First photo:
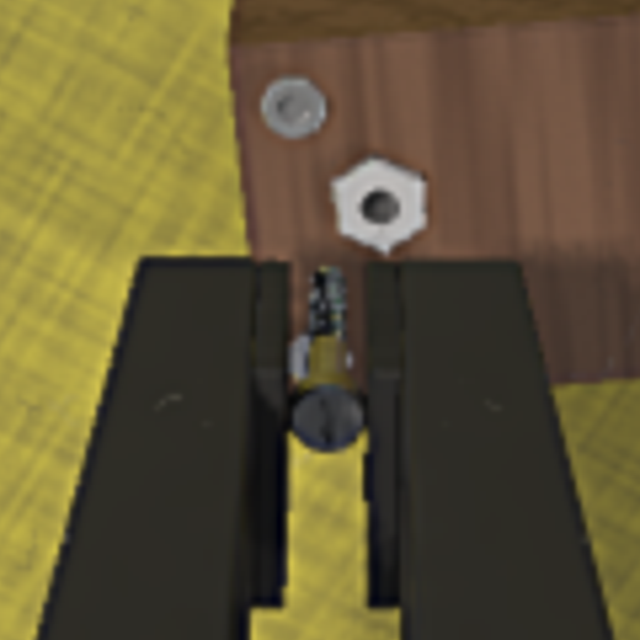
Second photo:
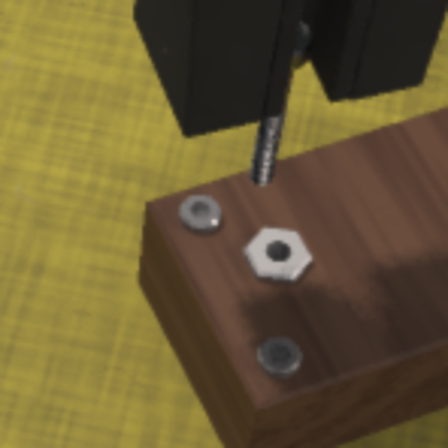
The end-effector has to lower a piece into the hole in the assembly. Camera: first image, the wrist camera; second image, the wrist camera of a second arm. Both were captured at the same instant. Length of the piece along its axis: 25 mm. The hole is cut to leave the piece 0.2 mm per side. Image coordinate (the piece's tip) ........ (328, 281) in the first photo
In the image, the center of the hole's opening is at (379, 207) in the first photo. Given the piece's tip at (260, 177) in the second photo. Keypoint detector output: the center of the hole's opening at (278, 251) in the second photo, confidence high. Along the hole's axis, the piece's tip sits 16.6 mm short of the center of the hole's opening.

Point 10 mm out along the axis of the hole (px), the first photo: (381, 253)
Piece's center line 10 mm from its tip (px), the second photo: (271, 123)
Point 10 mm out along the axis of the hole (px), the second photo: (288, 204)
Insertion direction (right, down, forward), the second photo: [-0.03, 0.44, 0.90]
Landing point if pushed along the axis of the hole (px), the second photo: (245, 257)
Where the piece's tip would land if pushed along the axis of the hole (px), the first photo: (329, 203)
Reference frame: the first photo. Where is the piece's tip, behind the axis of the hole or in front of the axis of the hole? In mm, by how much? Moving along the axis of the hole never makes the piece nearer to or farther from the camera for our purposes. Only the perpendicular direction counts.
In front, 0.4 mm
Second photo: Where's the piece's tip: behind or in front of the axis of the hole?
In front
